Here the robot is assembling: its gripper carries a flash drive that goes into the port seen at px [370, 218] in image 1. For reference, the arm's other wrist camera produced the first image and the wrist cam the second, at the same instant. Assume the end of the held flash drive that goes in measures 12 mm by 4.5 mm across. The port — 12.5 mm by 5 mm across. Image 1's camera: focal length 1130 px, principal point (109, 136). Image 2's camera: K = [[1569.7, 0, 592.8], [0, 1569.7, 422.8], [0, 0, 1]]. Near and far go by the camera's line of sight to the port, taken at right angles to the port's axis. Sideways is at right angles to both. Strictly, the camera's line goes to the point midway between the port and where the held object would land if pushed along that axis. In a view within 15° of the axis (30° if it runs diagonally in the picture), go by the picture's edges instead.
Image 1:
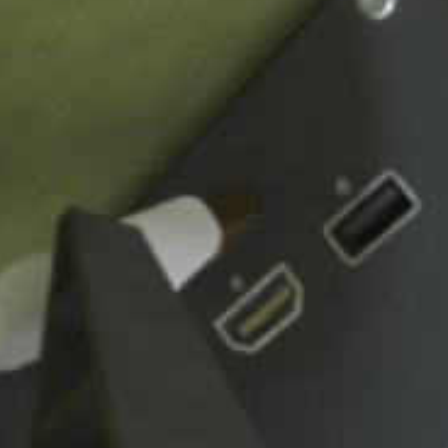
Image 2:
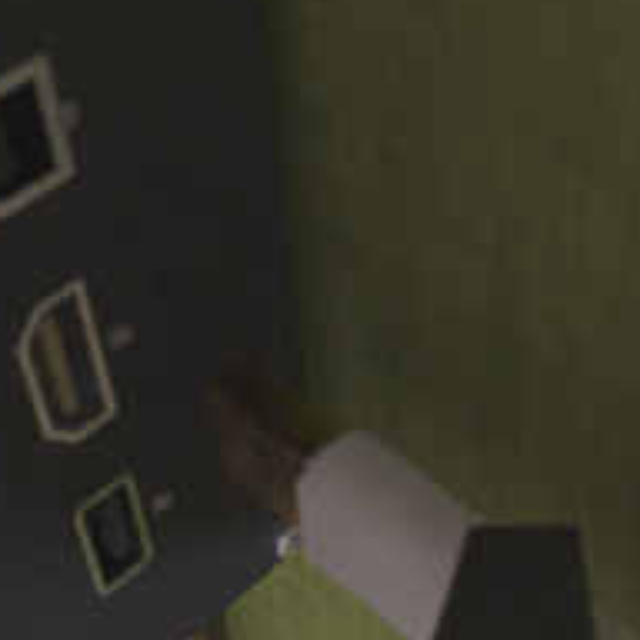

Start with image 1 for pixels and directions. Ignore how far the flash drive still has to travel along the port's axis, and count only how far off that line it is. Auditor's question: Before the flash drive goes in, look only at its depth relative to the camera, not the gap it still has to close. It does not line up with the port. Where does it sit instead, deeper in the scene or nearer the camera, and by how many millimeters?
Deeper in the scene, 15.1 mm

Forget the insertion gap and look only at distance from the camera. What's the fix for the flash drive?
Move it toward the camera.

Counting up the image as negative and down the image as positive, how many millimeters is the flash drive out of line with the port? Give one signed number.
-6.9 mm

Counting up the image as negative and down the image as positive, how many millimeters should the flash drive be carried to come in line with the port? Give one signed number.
+6.9 mm
